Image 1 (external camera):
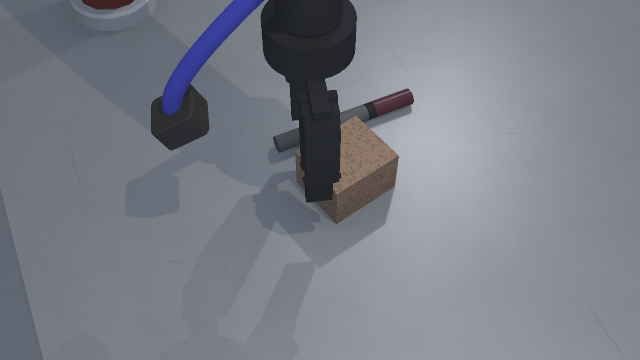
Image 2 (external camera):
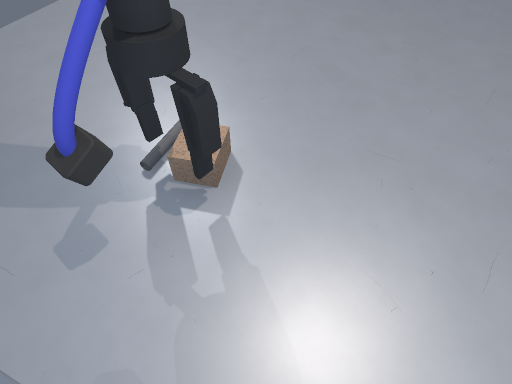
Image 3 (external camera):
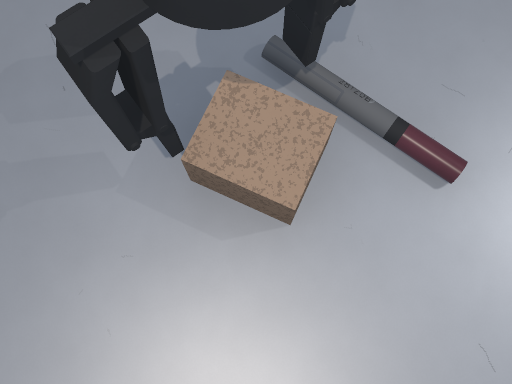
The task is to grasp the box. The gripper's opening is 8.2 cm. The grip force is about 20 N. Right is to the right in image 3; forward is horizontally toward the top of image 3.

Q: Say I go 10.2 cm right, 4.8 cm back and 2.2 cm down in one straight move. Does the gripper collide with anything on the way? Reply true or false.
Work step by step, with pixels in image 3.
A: Path of the gripper's tip: (234, 92) to (414, 186)
Height above the table: 4.0 cm to 1.9 cm
After 0.1 cm, a finger hits the box at (186, 149).
Answer: true
